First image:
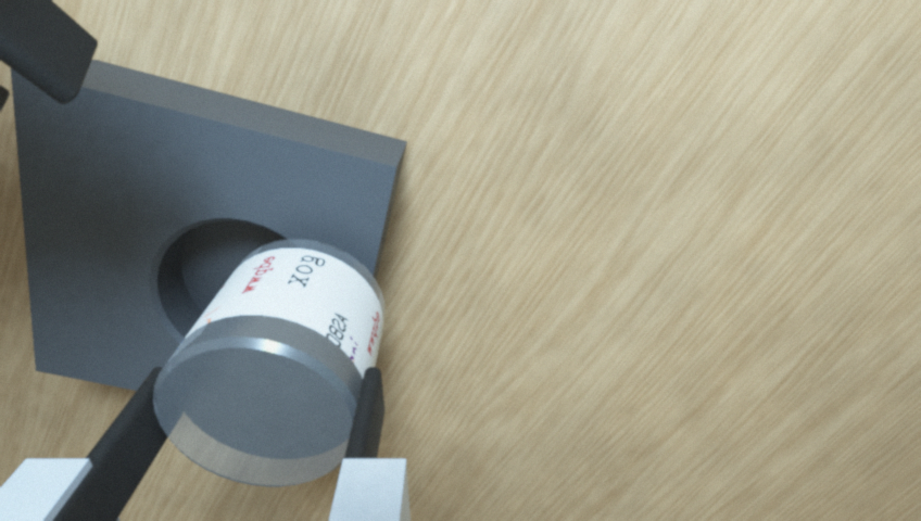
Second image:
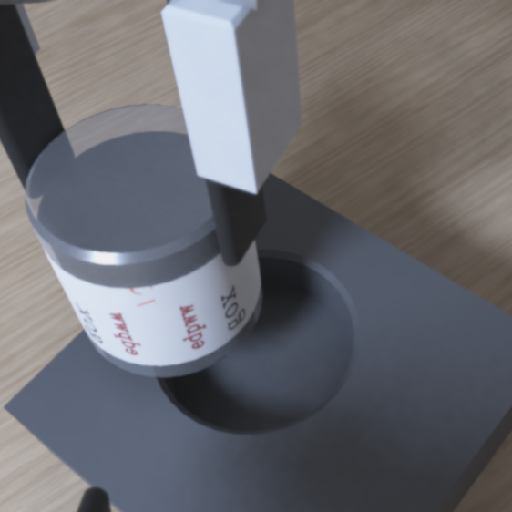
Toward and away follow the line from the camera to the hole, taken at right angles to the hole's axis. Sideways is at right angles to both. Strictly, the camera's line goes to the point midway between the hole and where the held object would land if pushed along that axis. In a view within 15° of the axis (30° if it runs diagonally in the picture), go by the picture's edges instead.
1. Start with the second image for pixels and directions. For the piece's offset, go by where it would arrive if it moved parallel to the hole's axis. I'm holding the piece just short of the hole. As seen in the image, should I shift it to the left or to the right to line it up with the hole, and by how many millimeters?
To the right, 21.2 mm

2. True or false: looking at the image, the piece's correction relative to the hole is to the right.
True

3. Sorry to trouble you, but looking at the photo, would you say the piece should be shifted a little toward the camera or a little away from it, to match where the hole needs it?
toward

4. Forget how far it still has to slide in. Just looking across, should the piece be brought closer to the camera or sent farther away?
closer

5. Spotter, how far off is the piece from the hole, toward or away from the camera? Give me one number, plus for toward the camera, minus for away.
-20.4 mm

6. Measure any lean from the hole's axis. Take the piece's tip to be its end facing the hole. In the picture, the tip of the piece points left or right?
left

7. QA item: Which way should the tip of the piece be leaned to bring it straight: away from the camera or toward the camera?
The tip should be leaned 3.2° away from the camera.

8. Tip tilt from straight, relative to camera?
3.2° toward the camera.

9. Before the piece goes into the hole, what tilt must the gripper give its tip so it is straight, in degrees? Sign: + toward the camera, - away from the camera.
-3.2°
